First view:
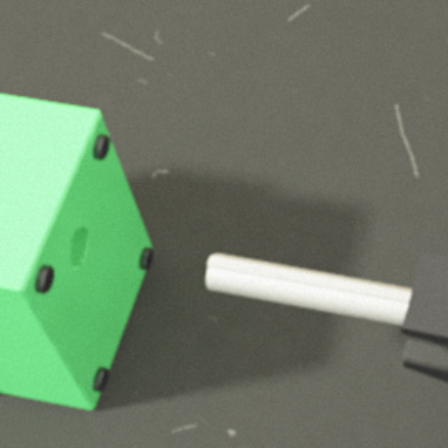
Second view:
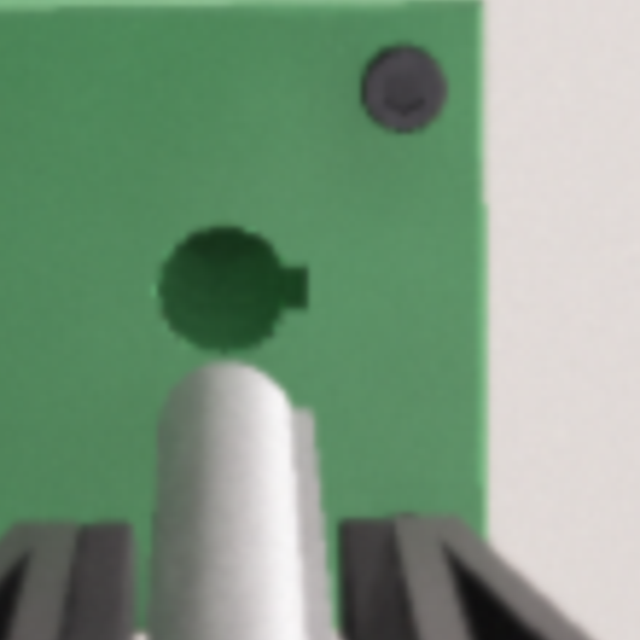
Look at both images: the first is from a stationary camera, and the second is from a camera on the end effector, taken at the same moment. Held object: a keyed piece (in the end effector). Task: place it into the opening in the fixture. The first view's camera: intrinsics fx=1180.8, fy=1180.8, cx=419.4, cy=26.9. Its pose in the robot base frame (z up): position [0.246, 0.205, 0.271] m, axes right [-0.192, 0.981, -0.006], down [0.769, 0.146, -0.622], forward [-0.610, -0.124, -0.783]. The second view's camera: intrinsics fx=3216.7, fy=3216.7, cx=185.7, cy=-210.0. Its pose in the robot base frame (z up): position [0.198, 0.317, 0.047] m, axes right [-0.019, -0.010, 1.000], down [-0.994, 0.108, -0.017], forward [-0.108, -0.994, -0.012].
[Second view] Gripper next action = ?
It's lined up and straight, so push it straight in.
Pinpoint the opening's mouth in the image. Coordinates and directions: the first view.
(79, 247)
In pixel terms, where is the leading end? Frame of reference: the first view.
(212, 271)
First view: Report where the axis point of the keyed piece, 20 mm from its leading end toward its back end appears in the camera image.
(304, 288)
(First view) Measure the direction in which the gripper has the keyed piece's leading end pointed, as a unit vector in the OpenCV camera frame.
[-0.98, -0.15, 0.13]
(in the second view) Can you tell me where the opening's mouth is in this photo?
(223, 290)
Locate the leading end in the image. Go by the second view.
(224, 426)
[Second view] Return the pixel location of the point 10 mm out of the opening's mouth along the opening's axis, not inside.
(223, 332)
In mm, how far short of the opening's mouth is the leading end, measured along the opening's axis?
29.3 mm
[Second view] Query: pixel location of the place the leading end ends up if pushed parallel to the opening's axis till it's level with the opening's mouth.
(223, 290)
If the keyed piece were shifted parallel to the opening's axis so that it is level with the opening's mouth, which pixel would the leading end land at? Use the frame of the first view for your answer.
(79, 247)
